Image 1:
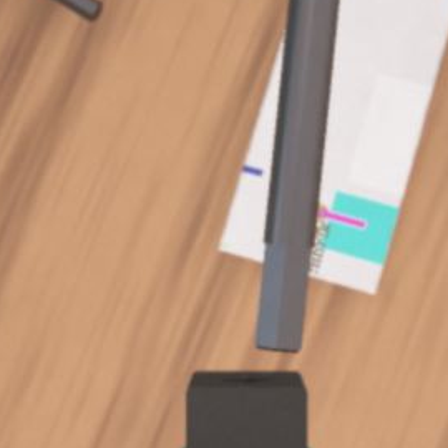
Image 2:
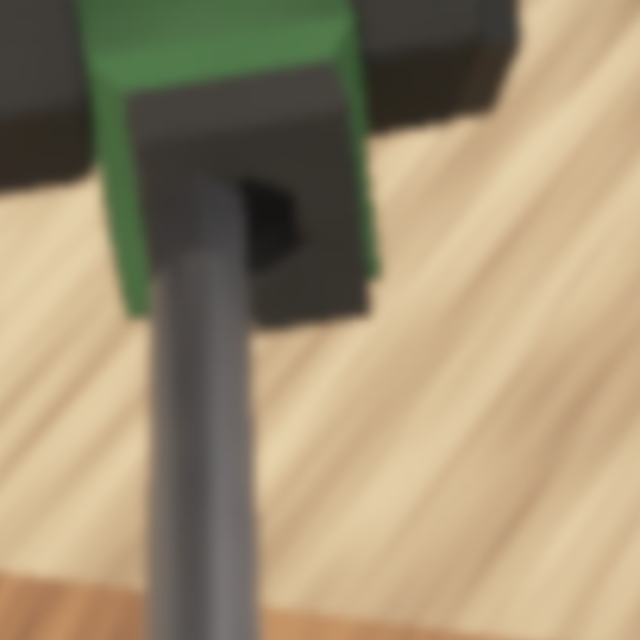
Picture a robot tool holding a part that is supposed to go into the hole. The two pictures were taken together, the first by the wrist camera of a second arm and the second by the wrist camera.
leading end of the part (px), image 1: (277, 350)
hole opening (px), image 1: (246, 378)
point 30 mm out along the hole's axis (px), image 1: (247, 71)
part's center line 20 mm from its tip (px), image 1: (299, 142)
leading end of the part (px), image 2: (199, 216)
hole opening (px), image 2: (256, 230)
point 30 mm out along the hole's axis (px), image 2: (330, 468)
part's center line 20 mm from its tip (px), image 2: (201, 389)
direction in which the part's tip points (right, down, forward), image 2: [0.01, -0.53, 0.85]
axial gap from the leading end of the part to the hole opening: 3.1 mm
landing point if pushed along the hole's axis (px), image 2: (193, 194)
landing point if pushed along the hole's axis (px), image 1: (277, 382)

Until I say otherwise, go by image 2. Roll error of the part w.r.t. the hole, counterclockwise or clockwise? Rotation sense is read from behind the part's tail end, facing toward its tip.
clockwise

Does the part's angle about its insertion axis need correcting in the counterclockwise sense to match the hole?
Yes.

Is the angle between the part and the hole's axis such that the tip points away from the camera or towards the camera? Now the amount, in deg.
towards, 1 degree

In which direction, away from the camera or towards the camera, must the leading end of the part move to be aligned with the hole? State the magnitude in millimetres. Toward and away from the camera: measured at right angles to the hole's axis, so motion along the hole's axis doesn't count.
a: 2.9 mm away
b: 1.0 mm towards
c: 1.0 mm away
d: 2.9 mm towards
a

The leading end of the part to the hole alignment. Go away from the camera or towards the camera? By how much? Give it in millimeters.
away, 2.9 mm

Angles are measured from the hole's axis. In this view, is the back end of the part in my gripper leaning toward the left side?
Yes

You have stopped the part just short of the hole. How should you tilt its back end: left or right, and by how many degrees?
Right, 6°

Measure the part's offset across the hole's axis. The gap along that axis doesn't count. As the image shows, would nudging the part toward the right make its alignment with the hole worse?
No

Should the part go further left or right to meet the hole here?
right
